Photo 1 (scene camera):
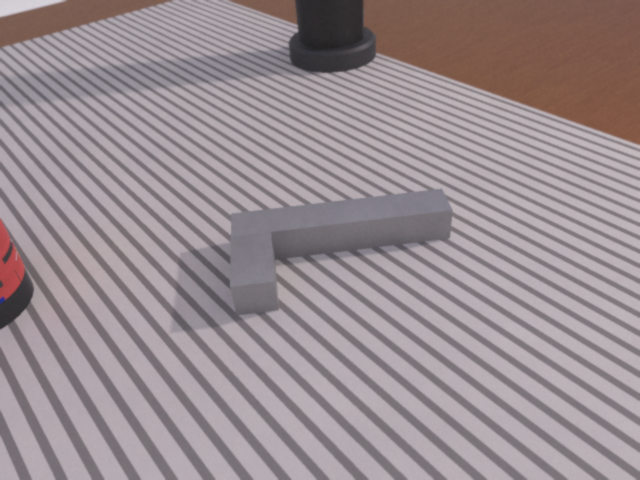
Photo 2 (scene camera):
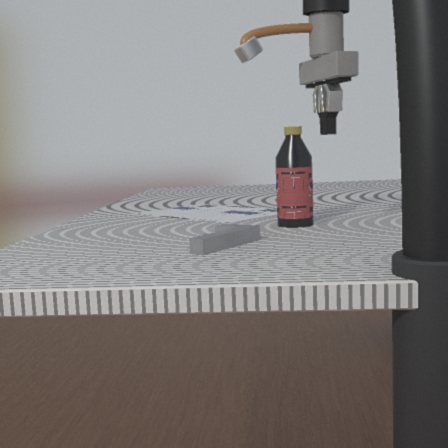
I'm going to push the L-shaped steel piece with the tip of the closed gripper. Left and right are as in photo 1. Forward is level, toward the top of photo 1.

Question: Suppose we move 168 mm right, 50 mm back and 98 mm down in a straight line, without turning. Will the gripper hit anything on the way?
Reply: No
